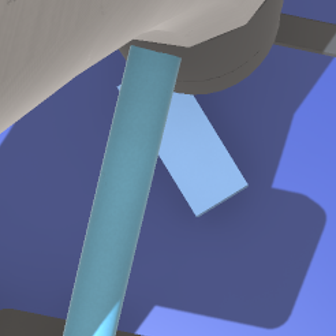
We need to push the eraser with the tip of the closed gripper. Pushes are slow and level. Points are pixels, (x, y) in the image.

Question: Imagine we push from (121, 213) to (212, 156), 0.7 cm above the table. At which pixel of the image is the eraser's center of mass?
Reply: (183, 137)

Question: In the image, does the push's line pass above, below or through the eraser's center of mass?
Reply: Below it

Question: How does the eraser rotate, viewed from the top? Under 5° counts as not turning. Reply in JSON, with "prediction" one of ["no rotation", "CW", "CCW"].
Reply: {"prediction": "CCW"}
